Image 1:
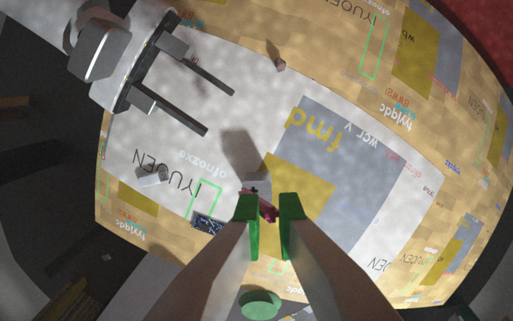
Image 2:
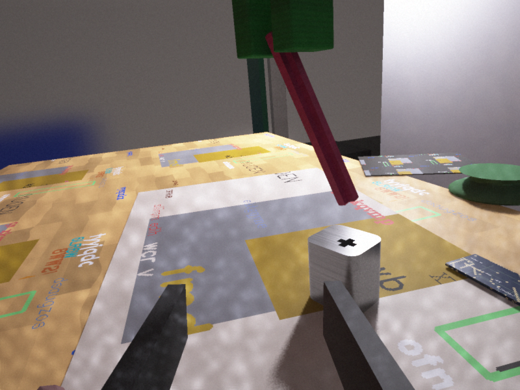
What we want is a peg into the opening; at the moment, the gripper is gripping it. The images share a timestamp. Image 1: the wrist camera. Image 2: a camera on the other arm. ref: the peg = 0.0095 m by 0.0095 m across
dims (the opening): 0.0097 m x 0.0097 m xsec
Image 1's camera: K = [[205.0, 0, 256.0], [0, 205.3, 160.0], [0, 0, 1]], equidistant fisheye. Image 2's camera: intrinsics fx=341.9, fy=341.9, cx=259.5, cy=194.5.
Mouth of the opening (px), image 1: (253, 191)
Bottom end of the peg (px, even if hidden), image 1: (243, 192)
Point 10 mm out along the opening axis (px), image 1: (252, 194)
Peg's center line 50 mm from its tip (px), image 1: (259, 204)
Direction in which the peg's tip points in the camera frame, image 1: [-0.27, -0.01, 0.96]
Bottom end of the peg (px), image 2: (348, 201)
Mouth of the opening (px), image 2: (347, 242)
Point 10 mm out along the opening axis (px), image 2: (347, 223)
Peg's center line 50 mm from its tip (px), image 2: (301, 93)
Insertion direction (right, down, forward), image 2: [0.08, 0.95, 0.31]
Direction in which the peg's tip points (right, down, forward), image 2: [0.43, 0.89, 0.17]
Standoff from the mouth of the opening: 25.6 mm
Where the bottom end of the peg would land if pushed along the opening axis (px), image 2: (348, 253)
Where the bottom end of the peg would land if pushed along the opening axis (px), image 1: (245, 183)
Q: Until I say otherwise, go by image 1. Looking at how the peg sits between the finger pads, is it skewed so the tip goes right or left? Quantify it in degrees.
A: Left, 18.7 degrees
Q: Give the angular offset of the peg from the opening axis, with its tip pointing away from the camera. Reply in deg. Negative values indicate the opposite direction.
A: 15.7
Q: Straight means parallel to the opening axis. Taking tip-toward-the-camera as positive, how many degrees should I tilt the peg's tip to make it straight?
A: 15.7 degrees
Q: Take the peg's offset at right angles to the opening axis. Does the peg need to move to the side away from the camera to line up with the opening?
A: Yes
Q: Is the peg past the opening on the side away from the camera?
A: No
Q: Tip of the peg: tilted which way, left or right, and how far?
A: 15.2° to the left
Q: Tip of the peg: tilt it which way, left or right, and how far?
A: 15.2° to the right
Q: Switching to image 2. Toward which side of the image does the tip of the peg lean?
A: Right
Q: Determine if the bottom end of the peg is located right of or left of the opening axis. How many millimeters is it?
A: Right, 0.7 mm
